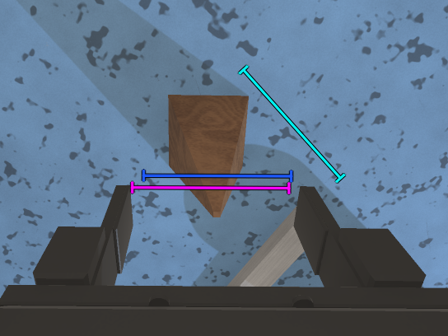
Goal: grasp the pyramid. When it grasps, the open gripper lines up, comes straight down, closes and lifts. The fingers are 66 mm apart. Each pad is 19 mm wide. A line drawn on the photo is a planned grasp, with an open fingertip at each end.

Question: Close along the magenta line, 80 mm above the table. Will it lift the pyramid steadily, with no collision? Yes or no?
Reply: Yes
